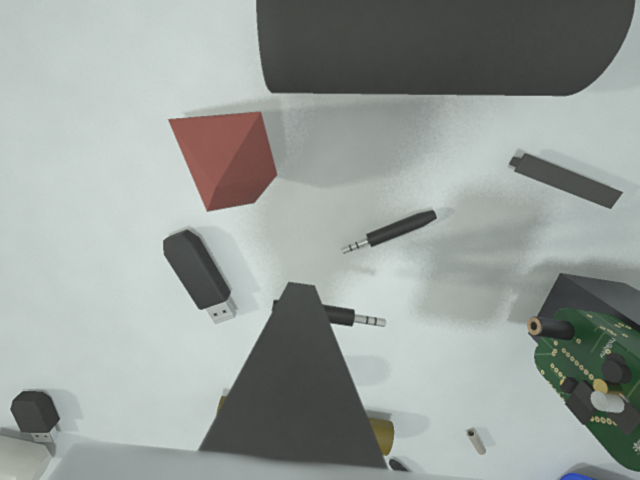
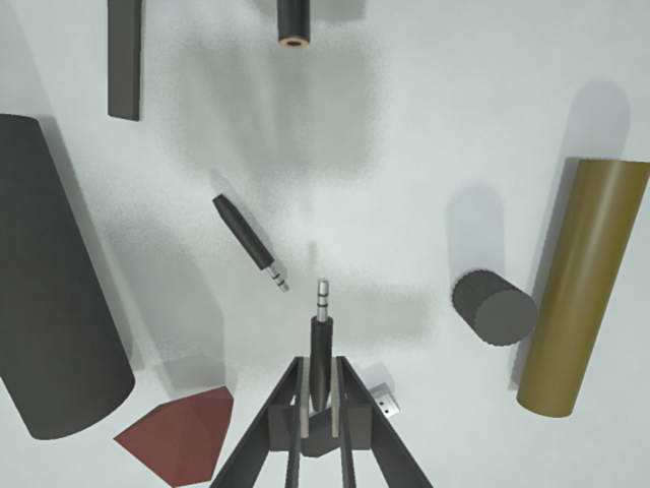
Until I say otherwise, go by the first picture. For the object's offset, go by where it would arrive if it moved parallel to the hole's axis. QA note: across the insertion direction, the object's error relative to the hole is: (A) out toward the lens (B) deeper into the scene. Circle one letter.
B

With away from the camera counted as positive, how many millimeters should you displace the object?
-3 mm

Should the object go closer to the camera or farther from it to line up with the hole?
Closer

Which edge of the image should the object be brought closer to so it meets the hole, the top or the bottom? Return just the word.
top

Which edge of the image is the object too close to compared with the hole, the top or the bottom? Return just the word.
bottom

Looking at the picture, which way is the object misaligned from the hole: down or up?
Down
